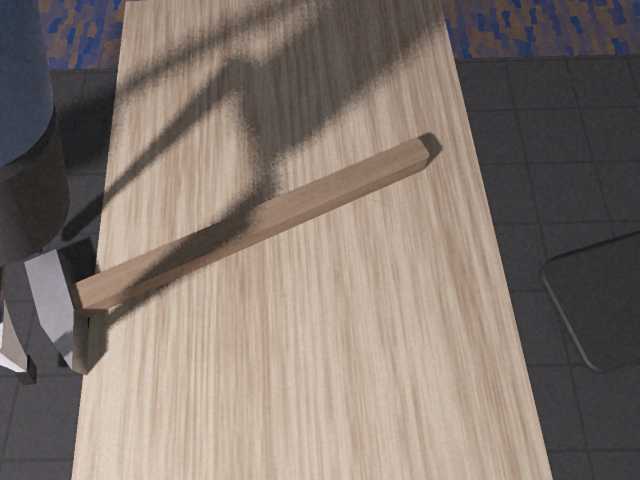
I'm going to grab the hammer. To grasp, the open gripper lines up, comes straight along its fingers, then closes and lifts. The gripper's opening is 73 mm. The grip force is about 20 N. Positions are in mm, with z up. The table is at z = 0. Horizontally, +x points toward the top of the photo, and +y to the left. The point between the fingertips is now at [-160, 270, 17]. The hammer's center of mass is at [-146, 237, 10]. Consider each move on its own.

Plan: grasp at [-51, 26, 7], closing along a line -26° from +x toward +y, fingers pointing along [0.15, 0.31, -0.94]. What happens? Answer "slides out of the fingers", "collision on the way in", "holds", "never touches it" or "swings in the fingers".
slides out of the fingers

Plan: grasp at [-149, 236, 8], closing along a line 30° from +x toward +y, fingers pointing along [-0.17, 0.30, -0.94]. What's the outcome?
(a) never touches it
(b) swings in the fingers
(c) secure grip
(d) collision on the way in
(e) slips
c

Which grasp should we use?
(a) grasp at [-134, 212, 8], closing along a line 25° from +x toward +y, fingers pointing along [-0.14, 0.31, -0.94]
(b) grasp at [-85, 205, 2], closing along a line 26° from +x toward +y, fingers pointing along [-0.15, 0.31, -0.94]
(a)

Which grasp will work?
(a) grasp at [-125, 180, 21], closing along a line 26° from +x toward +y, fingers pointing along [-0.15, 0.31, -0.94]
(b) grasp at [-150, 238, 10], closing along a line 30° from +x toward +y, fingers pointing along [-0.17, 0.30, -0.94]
(b)

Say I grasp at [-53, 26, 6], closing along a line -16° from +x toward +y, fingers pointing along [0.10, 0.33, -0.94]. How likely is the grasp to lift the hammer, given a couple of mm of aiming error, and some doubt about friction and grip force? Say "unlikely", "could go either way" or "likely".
unlikely

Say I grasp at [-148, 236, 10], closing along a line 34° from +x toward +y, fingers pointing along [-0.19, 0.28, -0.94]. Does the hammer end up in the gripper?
Yes.

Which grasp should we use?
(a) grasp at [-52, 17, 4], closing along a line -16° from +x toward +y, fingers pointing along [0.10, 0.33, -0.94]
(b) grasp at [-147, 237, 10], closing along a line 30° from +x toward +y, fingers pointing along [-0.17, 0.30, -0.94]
(b)

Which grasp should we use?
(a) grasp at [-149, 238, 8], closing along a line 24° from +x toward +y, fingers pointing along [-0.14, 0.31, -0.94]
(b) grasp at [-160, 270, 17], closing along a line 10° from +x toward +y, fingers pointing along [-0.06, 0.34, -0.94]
(a)
